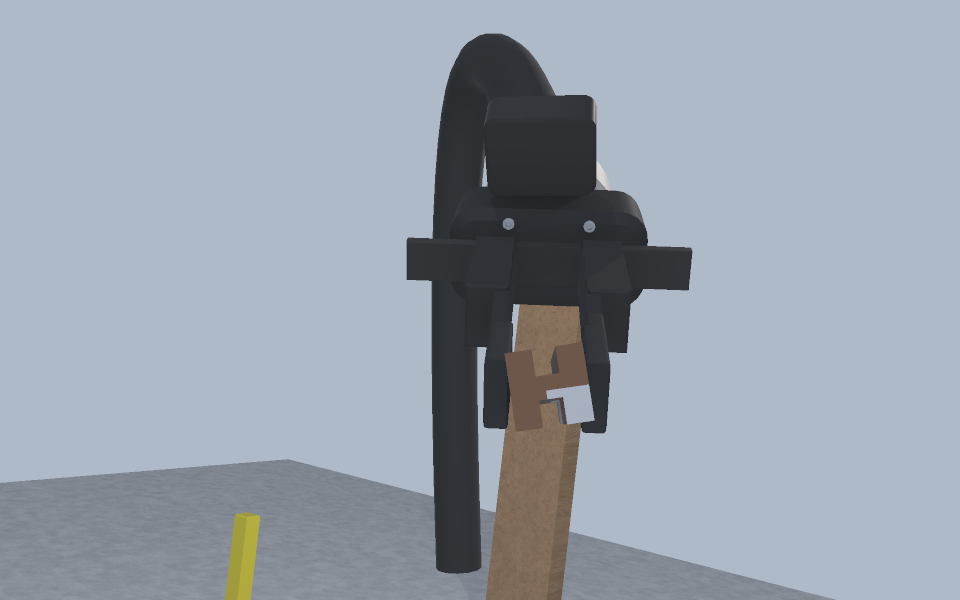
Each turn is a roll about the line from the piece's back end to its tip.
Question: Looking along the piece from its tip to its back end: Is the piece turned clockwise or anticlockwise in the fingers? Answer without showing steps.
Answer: anticlockwise

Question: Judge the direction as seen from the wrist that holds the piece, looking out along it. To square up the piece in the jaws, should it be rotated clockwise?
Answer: no

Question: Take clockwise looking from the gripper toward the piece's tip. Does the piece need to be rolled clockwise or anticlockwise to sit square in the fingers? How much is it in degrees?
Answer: anticlockwise, 11°

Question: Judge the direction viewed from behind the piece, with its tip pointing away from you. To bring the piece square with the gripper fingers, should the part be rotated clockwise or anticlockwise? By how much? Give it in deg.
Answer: anticlockwise, 11°
